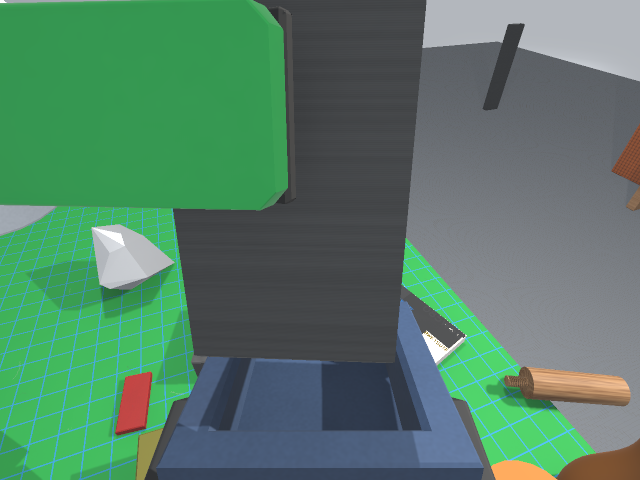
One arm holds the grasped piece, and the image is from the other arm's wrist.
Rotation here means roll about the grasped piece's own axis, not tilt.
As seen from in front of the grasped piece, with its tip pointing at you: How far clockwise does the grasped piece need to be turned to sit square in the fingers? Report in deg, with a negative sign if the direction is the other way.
-22
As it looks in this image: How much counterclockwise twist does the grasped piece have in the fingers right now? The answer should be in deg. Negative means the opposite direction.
+22
